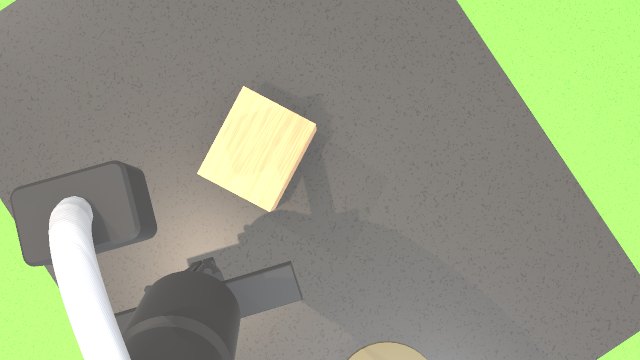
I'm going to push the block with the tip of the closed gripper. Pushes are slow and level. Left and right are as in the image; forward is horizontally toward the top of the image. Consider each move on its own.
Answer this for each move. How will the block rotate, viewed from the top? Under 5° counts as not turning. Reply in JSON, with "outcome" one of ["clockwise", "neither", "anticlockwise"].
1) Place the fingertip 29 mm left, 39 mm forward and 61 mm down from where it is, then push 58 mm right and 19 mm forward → {"outcome": "anticlockwise"}
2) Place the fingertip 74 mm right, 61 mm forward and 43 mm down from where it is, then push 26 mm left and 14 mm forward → {"outcome": "neither"}
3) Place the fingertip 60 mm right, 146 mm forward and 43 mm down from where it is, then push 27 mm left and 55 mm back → {"outcome": "neither"}
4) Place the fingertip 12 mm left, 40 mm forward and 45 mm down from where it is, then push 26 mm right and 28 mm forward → {"outcome": "neither"}
